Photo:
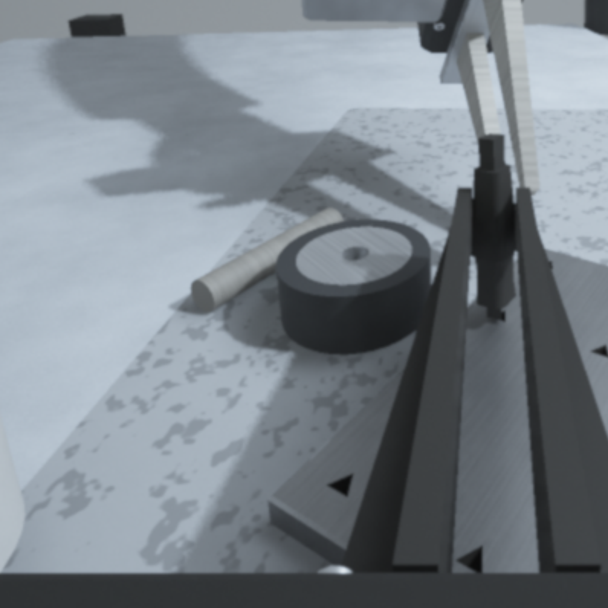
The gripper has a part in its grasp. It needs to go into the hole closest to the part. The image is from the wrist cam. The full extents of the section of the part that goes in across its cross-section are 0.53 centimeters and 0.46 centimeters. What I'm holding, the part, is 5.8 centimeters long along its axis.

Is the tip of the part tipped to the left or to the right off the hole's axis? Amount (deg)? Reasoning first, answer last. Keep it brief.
Tip at (496, 316)
50 mm back along its center line: (492, 161)
If it were straight, that would be at (497, 167)
The difference has a component of 5.4 px to the left
At about 3.41 px/mm, that's 5.4 / 3.41 = 1.6 mm
Its tail end leans asin(1.6 / 50) = 2° that way, so its tip points to the right
Answer: Right, 2°

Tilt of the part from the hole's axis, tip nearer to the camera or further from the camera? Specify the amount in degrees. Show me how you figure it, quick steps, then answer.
If it were straight, the part would be seen about 55° from end-on
It's seen about 61° from end-on
Its tail end leans 61 - 55 = 6° further from the camera, so its tip points nearer to the camera
Answer: Nearer, 6°

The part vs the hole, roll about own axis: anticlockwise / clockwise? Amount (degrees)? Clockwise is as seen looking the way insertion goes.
Can't tell exactly from this view: probably between 17° clockwise and 18° anticlockwise. I'd look again from closer, or from another side.

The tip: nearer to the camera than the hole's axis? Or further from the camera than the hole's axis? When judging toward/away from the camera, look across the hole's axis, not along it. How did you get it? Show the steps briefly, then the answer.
Tip at (496, 316), hole at (499, 316)
Gap along the axis ≈ 1.1 mm
Pushed straight in, it lands at (496, 319)
Its miss has a component of 3.8 px nearer to the camera
Scale that way ≈ 1.93 px/mm
Offset = 3.8 / 1.93 = 2.0 mm
Answer: Nearer

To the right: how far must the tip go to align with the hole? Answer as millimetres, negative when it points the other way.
1.0

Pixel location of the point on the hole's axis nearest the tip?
(499, 313)
